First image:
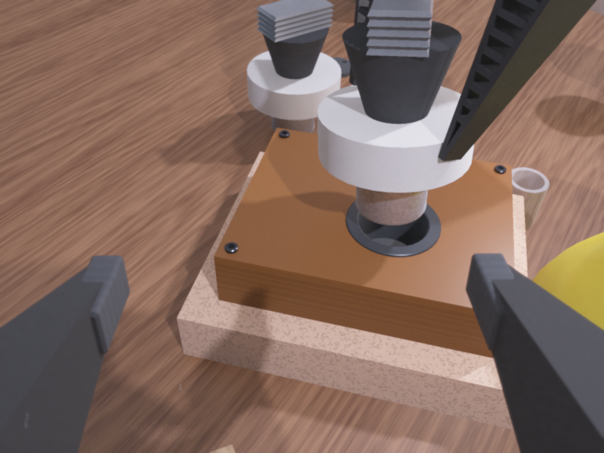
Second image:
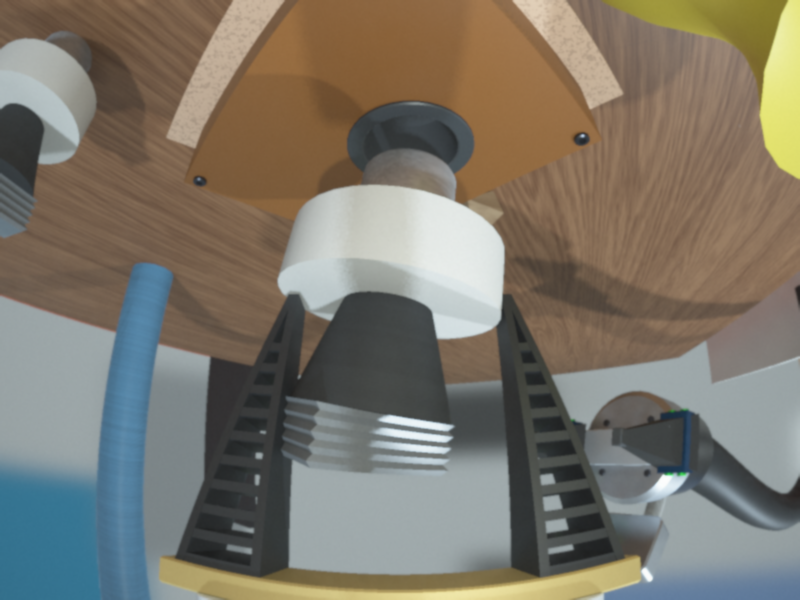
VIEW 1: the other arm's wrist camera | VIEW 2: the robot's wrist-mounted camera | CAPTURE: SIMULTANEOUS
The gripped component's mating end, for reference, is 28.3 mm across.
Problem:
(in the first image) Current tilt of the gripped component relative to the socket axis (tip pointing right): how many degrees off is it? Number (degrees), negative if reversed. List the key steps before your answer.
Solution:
Tip at [390, 206]
50 mm back along its center line: [397, 90]
If it were straight, that would be at [409, 99]
The difference has a component of 13.1 px left
At about 2.85 px/mm, that's 13.1 / 2.85 = 4.6 mm
Its back end leans asin(4.6 / 50) = 5° that way, so its tip points right
Answer: 5

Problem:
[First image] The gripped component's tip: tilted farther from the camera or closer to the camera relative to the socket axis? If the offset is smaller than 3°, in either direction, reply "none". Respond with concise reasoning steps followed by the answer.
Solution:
If it were straight, the gripped component would be seen about 49° from end-on
It's seen about 56° from end-on
Its back end leans 56 - 49 = 7° farther from the camera, so its tip points closer to the camera
Answer: closer

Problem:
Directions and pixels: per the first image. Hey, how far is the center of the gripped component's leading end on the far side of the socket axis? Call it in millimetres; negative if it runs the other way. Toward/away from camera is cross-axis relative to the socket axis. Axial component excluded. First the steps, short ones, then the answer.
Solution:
The first image: tip at [390, 206], socket at [393, 220]
The second image: tip at [410, 177], socket at [410, 149]
Let g be the gap along the axis, d the offset away from the first image's camera, and s the offset to the right in the first image
s ≈ -2.2 mm
In the first image it looks 5.6 mm out along the axis: 0.74 g + 0.67 d = 5.6
In the second image it looks 8.7 mm out along the axis: 0.75 g - 0.46 d - 0.47 s = 8.7
Solving: g = 9.1 mm, d = -1.7 mm
Answer: -1.7

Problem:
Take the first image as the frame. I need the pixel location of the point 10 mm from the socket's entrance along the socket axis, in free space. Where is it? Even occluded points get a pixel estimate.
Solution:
[396, 202]

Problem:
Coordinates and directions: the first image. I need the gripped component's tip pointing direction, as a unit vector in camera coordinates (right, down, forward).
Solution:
[0.04, 0.81, 0.58]

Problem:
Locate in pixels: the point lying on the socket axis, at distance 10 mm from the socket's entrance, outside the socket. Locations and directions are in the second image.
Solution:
[411, 174]

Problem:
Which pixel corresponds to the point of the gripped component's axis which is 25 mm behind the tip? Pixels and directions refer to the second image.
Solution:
[397, 249]

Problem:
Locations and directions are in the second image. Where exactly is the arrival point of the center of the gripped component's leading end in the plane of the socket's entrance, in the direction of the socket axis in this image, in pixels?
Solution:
[409, 155]

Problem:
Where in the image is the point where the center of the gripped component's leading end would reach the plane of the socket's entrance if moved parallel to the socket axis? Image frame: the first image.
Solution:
[387, 222]

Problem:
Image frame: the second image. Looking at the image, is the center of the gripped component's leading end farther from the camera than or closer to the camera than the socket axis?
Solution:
farther

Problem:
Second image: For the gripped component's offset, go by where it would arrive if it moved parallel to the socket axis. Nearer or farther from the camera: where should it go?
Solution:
nearer
